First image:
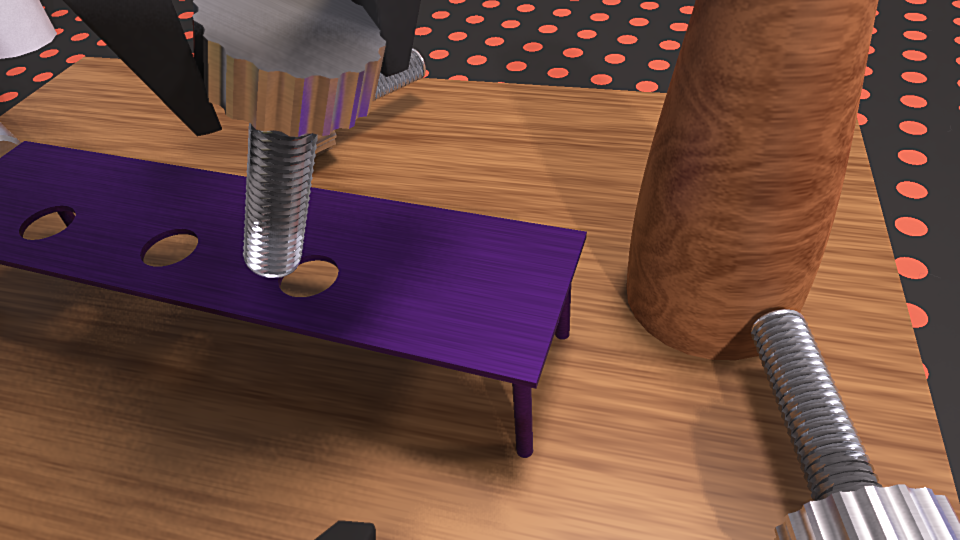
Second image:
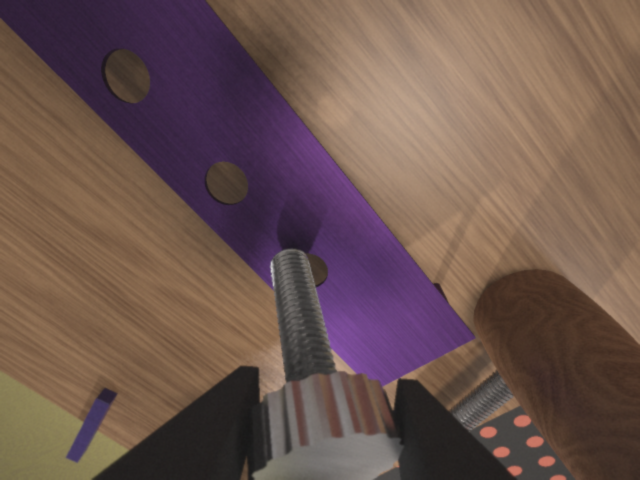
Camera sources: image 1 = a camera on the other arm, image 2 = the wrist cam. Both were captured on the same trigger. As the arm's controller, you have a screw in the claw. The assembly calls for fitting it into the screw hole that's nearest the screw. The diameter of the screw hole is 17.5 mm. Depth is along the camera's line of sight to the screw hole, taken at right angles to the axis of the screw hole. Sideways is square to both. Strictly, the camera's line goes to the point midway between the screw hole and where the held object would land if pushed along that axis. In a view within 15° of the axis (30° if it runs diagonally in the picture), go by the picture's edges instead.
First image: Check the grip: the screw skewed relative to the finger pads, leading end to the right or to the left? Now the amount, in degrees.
left, 15.7°

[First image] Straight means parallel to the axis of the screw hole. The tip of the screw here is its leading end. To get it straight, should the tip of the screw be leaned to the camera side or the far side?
Lean it 13.0° to the camera side.

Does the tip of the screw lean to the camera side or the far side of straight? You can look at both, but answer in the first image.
It leans to the far side, by 13.0°.

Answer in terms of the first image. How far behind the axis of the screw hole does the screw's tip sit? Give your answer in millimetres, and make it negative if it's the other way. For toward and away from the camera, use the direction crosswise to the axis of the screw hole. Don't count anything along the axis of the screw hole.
6

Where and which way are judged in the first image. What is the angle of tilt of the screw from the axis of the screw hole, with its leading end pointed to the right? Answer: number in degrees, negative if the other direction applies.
-16.8

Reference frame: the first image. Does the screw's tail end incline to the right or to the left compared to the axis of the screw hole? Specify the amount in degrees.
right, 16.8°
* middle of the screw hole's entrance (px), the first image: (308, 275)
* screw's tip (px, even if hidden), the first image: (272, 258)
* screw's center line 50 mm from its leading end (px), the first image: (284, 120)
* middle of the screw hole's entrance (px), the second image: (308, 271)
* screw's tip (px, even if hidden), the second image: (289, 262)
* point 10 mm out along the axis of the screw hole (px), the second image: (305, 283)
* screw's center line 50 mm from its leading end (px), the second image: (310, 373)
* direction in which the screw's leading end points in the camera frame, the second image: [-0.20, -0.61, 0.77]
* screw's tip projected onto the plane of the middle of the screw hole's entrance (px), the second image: (291, 256)
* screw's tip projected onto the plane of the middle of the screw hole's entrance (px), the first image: (277, 271)
